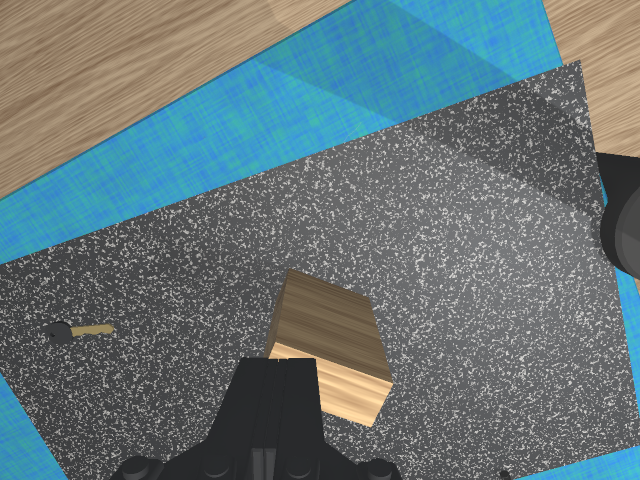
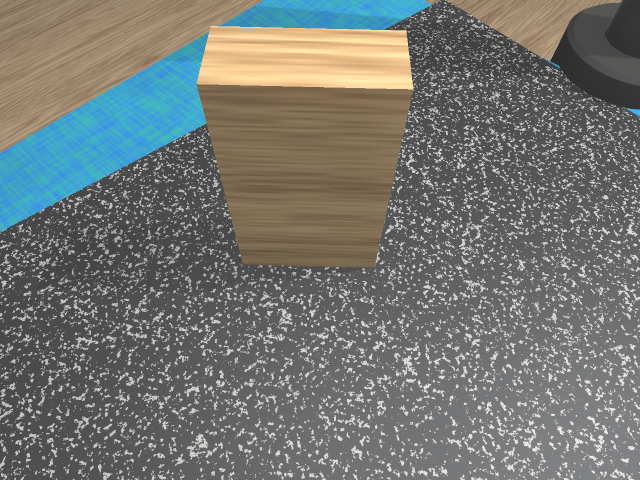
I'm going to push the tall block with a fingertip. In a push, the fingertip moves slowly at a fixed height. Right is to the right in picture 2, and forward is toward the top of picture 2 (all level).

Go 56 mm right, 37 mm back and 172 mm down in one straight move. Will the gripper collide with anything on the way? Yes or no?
Yes
